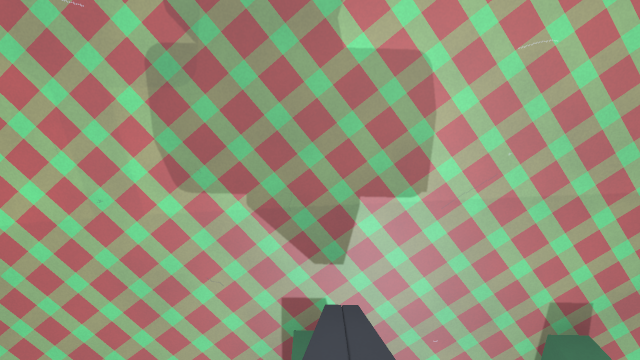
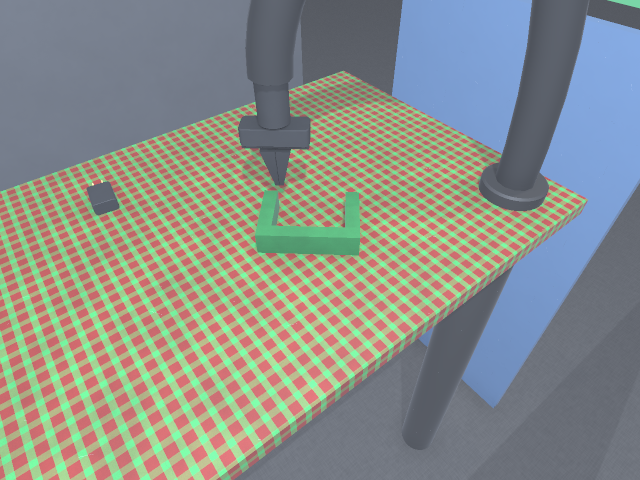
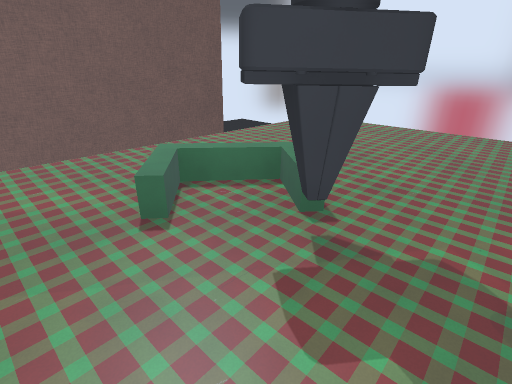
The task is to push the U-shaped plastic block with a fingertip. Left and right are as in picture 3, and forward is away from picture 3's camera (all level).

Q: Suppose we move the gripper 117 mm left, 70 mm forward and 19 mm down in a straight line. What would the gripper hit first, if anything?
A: The U-shaped plastic block
